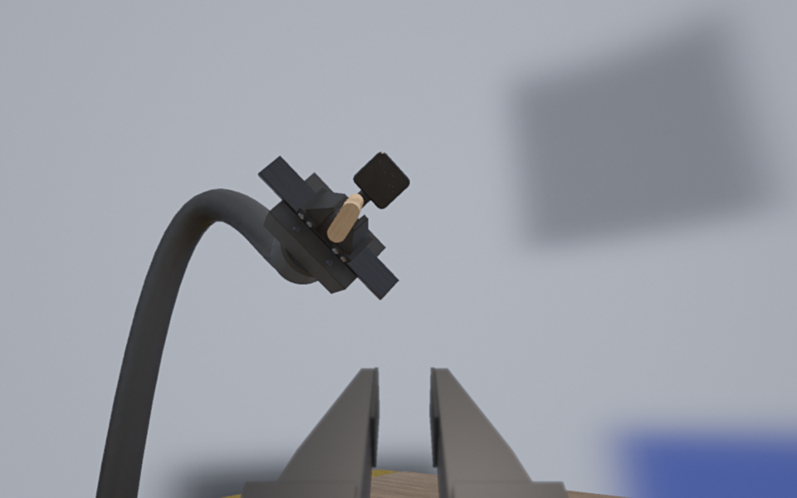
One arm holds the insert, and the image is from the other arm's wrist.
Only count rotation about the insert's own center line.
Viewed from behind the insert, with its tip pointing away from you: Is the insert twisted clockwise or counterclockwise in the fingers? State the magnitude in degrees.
clockwise, 14°

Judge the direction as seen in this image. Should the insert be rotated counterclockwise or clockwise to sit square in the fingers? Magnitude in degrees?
clockwise, 14°
